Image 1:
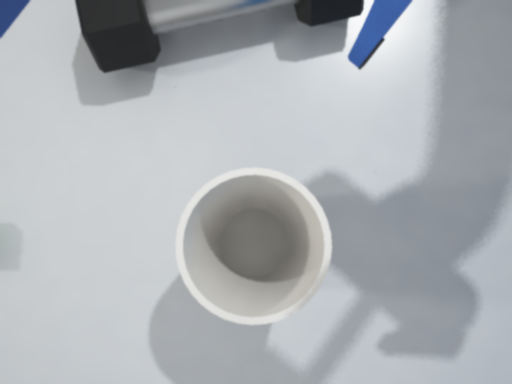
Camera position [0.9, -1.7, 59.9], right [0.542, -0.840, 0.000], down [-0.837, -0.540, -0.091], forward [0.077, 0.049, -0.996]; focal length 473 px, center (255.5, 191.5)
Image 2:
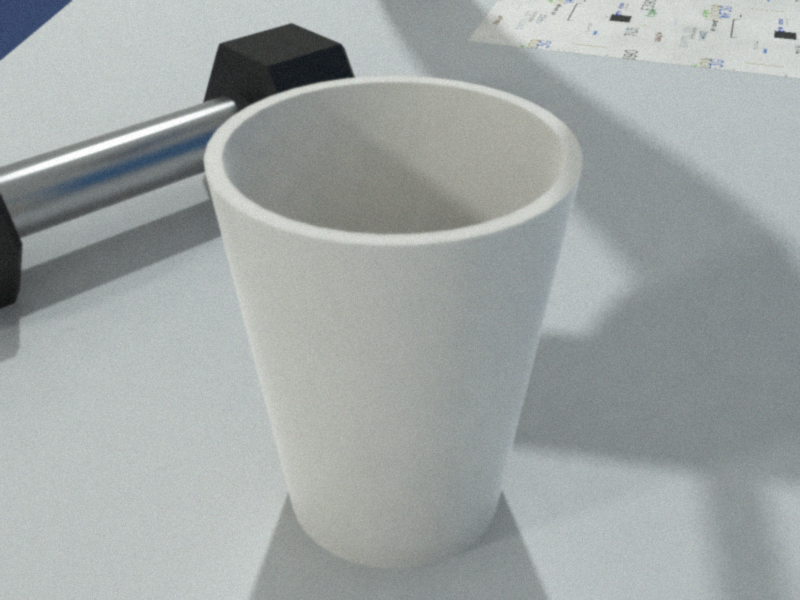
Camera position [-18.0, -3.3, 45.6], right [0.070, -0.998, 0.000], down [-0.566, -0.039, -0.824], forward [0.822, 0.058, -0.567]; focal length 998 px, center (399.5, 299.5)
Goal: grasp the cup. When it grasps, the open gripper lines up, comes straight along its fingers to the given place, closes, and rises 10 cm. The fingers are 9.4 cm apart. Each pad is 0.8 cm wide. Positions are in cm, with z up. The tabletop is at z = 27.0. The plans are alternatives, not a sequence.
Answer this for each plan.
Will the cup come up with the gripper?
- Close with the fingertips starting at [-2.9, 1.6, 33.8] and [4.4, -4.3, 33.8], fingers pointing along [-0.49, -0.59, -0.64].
Yes
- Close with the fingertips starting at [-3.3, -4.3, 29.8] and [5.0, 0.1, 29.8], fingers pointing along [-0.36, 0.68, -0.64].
Yes
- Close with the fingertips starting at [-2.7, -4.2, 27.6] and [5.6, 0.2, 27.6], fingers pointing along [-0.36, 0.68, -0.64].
Yes
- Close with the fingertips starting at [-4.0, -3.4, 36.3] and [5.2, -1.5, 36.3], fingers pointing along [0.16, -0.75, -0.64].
Yes
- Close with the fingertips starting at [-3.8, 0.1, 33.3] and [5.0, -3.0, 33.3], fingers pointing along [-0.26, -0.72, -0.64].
Yes
